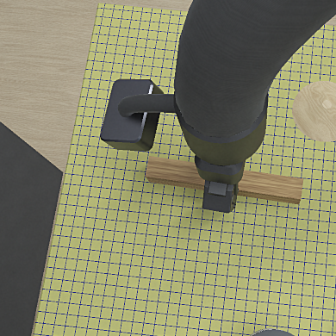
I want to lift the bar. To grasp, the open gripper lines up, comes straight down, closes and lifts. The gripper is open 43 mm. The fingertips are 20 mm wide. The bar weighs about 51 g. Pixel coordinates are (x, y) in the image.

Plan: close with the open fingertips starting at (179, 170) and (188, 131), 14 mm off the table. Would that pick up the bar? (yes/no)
no
